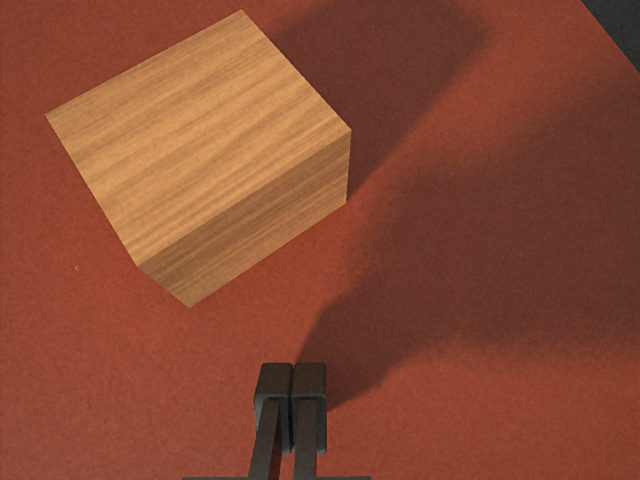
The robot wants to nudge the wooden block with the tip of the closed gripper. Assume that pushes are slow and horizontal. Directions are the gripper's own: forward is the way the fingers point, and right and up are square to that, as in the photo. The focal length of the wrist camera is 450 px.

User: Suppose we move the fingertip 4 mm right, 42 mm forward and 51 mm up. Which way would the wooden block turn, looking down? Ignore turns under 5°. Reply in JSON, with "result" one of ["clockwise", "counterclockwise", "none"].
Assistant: {"result": "counterclockwise"}
